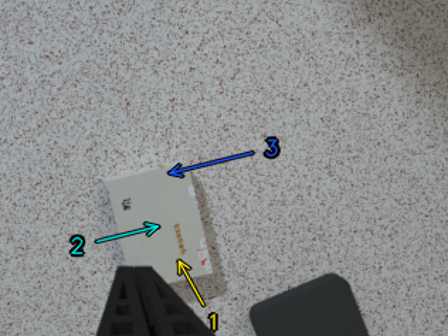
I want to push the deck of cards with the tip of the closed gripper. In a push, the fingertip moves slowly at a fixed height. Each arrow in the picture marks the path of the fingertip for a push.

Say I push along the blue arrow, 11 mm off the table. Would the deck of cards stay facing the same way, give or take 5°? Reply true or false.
false
